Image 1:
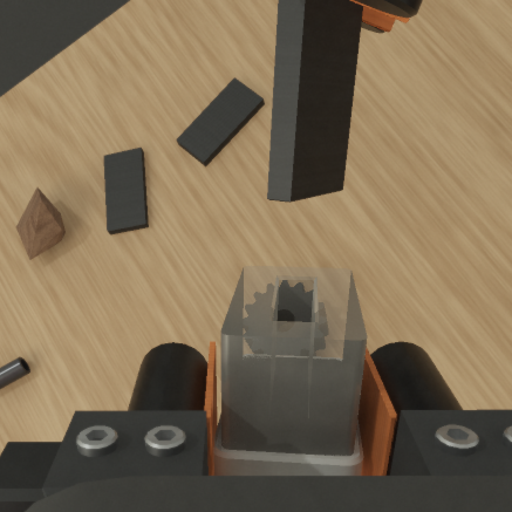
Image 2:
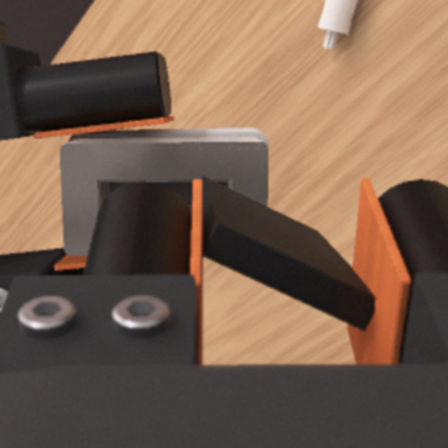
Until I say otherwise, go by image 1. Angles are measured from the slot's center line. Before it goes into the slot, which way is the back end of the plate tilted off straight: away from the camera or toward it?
The back end is tilted 1.6° away from the camera.
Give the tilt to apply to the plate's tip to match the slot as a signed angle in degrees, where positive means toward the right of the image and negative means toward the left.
+1.6°
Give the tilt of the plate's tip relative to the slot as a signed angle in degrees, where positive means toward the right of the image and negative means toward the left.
-1.6°
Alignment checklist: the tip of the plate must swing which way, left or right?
right
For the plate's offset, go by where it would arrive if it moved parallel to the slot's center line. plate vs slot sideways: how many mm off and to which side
1.1 mm, right
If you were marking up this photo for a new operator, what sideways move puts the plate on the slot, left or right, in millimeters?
Left, 1.1 mm
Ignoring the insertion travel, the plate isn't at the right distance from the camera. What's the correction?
Bring it closer to the camera.
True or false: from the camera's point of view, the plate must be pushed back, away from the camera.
False
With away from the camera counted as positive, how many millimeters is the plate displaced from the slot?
15.1 mm
